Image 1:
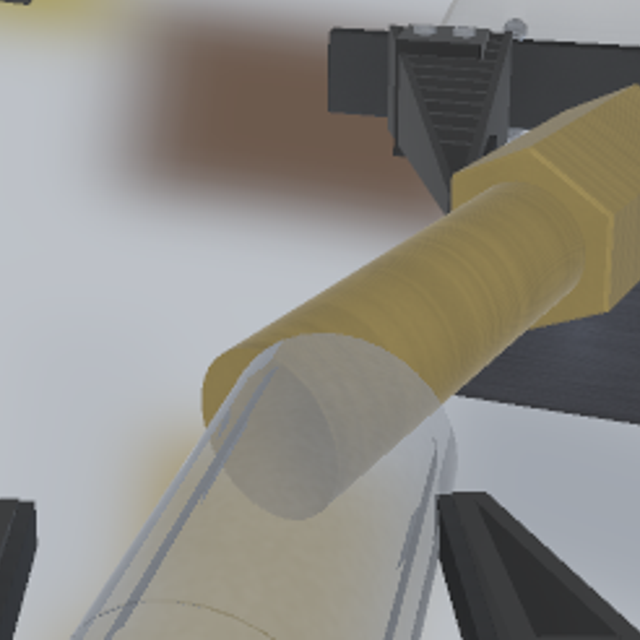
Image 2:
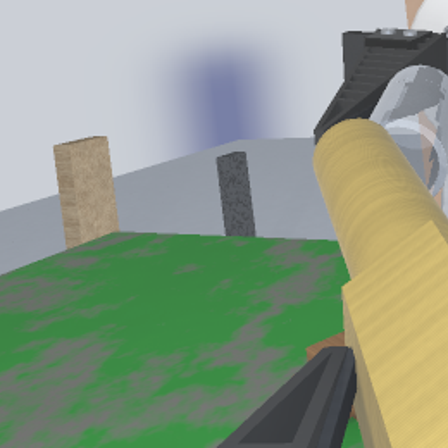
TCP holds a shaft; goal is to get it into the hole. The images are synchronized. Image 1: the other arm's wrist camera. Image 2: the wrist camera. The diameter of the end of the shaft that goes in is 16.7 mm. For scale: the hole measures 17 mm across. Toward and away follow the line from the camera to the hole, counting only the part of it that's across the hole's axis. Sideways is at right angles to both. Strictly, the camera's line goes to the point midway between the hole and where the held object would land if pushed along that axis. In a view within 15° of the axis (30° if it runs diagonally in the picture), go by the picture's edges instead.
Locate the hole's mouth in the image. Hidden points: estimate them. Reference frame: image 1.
(339, 442)
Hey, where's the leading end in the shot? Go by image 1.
(265, 433)
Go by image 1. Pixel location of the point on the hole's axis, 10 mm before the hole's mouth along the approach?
(364, 384)
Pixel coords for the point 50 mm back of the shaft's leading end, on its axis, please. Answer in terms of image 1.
(508, 254)
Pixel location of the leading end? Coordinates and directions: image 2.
(354, 157)
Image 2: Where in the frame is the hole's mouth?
(399, 165)
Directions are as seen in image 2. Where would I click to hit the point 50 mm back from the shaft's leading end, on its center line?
(422, 290)
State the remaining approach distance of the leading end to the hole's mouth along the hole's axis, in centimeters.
0.46 cm
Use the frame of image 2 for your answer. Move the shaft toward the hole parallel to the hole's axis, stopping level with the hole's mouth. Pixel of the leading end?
(359, 149)
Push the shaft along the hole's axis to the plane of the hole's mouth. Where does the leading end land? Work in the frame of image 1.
(250, 461)
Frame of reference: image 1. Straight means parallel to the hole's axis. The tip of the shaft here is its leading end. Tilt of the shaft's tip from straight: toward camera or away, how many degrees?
Away, 10°
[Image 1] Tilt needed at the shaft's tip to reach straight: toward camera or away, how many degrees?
Toward, 10°
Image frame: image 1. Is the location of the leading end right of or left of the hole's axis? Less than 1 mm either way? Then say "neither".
left
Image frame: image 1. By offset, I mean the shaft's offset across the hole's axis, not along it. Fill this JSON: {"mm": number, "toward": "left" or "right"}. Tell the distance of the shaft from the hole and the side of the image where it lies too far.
{"mm": 6.2, "toward": "left"}
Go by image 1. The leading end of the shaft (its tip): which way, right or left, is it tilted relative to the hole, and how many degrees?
Left, 19°
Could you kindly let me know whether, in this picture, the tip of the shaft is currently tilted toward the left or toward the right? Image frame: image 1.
The tip is tilted toward the left.
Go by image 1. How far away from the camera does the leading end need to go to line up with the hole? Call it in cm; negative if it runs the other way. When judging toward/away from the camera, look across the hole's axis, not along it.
-0.65
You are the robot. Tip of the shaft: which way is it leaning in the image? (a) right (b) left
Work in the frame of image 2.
b
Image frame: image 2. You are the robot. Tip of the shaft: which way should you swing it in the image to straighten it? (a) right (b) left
a
